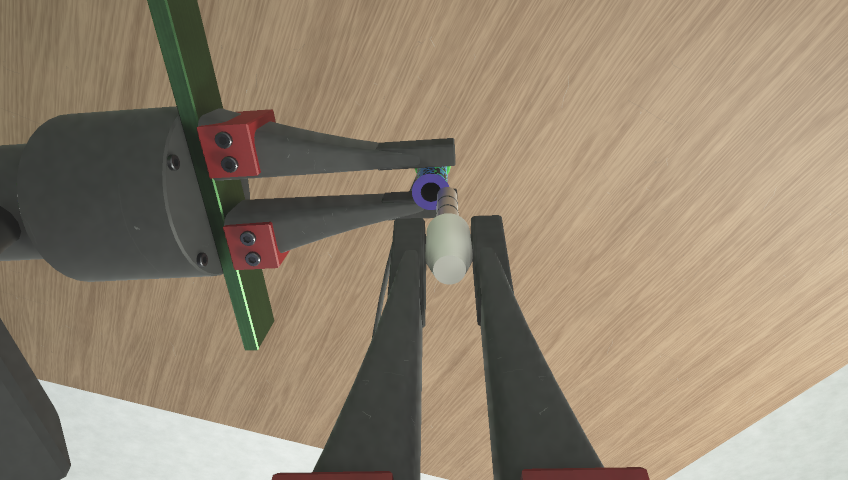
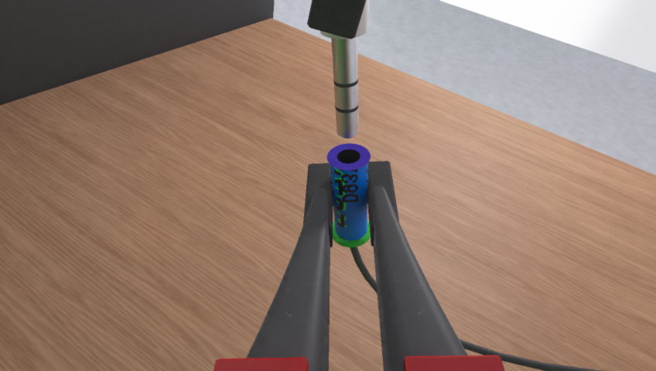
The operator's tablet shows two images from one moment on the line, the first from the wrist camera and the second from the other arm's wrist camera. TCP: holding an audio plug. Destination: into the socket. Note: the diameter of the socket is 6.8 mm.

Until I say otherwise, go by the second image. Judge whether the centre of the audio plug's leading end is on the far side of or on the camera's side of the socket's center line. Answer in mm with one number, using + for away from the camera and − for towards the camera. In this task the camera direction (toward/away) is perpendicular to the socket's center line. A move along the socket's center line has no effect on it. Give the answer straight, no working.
5.1
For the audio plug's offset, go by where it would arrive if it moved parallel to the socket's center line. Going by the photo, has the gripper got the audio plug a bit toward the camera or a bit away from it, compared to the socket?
A bit away from the camera, 5.1 mm.
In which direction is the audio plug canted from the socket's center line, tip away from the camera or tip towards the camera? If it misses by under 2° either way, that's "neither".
neither
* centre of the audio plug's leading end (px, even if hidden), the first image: (446, 195)
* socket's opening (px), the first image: (431, 192)
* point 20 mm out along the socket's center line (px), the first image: (429, 214)
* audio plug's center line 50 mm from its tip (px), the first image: (449, 269)
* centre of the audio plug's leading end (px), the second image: (347, 134)
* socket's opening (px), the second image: (348, 156)
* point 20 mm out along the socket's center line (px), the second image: (346, 93)
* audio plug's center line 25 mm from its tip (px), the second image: (344, 50)
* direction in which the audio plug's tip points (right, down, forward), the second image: [0.06, 0.74, 0.67]
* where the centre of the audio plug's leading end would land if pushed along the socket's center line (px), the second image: (348, 145)
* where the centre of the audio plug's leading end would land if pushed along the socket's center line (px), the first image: (446, 191)
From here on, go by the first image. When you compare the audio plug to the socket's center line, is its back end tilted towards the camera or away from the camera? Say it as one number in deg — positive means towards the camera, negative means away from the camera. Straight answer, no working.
0.0
